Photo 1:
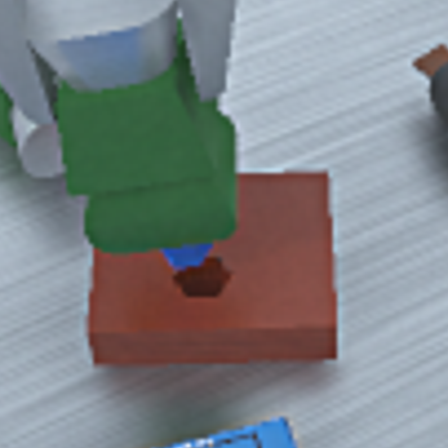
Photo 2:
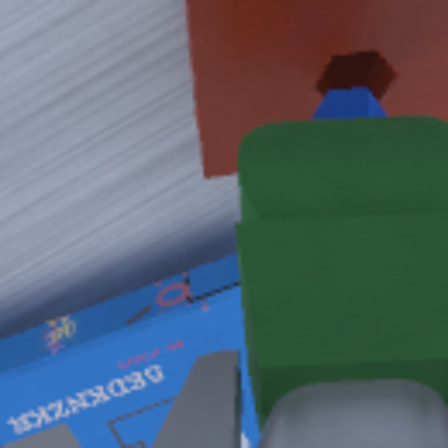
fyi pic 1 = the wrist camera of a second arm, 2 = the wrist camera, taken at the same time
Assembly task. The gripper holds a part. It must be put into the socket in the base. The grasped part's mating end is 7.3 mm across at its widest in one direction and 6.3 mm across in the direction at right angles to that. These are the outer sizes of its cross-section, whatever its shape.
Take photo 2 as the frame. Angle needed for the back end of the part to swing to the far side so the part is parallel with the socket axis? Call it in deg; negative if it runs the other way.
2

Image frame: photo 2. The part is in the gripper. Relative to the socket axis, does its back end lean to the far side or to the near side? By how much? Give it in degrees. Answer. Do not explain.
Near side, 2°

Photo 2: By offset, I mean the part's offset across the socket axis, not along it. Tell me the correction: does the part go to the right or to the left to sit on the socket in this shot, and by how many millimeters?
To the right, 1 millimeter

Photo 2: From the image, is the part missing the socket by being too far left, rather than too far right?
Yes

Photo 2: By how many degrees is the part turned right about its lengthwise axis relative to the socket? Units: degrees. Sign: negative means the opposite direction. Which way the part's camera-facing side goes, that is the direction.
0

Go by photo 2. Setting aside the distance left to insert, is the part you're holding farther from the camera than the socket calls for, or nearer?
Nearer

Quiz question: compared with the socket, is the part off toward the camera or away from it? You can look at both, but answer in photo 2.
Toward it

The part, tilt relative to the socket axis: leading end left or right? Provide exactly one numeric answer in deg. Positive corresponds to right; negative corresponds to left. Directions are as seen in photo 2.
9
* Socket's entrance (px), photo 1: (201, 275)
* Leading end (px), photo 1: (187, 250)
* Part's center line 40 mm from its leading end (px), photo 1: (106, 27)
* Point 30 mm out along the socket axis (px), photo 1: (186, 120)
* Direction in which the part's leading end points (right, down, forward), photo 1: [0.10, 0.59, 0.80]
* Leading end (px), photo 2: (349, 113)
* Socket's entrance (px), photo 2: (356, 83)
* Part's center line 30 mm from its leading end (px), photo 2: (357, 370)
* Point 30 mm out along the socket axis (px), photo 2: (427, 319)
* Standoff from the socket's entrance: 0.5 cm
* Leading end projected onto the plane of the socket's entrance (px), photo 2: (340, 80)
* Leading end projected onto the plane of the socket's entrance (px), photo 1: (190, 272)
